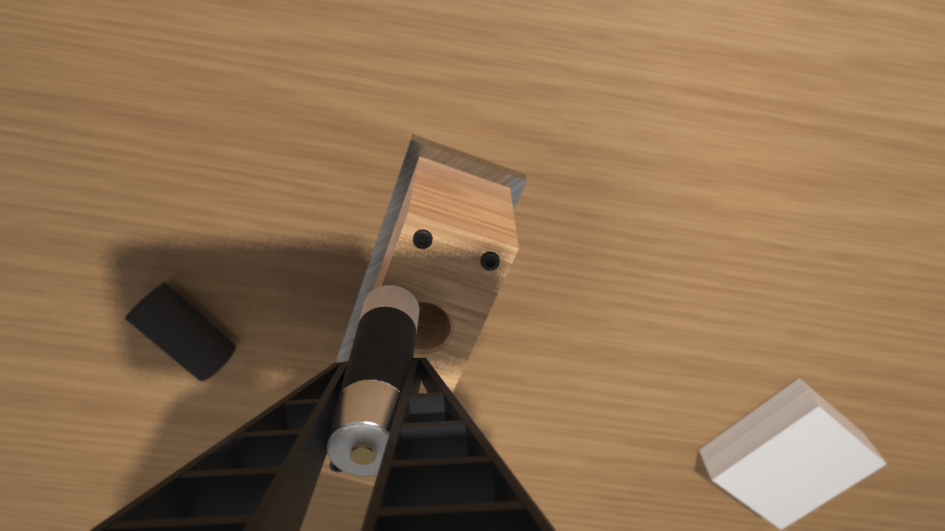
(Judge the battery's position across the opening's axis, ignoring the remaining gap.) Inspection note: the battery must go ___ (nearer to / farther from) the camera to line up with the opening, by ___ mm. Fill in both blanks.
Farther from, 6 mm

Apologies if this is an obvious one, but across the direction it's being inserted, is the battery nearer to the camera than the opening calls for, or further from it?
nearer

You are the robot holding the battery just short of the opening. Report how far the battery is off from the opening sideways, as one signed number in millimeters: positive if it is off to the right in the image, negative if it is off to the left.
-9 mm

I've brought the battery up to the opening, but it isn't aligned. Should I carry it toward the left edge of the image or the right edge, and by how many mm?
The right edge, 9 mm
